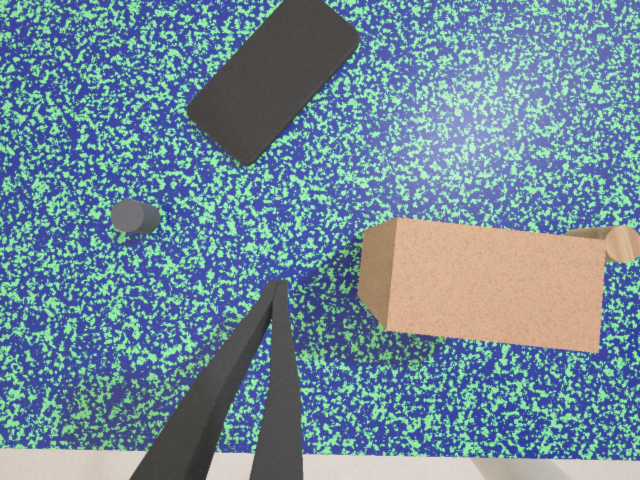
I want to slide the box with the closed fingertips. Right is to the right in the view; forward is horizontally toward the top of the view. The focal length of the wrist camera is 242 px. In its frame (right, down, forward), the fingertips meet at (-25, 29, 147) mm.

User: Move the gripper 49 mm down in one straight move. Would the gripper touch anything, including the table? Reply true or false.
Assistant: false
